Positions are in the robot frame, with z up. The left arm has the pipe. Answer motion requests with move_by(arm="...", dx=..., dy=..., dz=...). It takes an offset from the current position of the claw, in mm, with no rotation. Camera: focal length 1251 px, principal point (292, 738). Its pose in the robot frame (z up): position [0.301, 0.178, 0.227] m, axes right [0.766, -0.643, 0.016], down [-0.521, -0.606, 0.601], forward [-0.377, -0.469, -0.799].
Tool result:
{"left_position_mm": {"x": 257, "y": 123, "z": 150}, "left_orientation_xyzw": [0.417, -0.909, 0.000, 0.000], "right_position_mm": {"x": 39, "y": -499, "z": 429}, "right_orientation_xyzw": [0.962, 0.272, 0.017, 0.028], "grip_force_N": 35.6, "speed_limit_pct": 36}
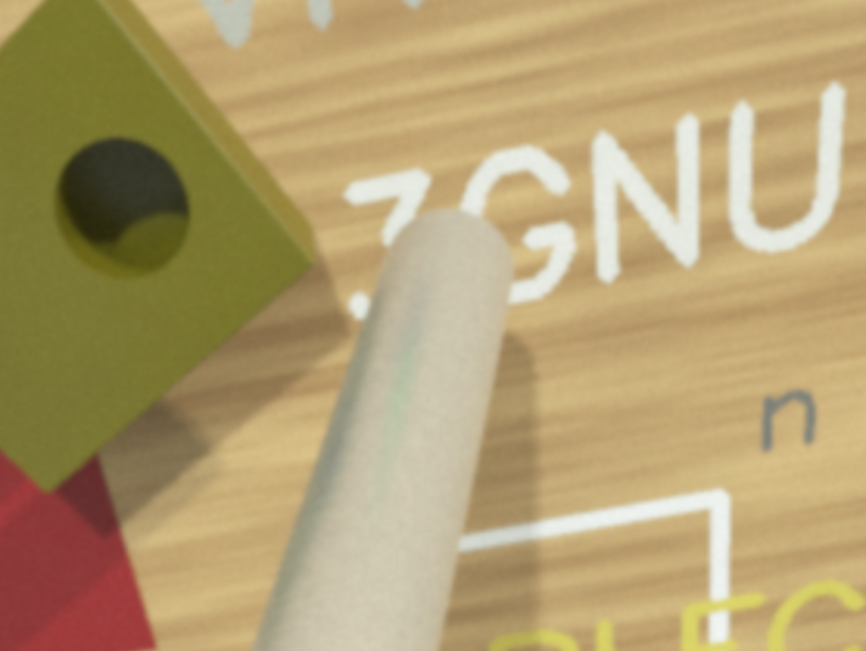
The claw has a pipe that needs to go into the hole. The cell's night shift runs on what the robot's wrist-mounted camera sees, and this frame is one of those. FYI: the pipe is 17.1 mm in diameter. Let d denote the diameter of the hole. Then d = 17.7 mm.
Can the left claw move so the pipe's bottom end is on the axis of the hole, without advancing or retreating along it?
move_by(arm="left", dx=-28, dy=32, dz=0)
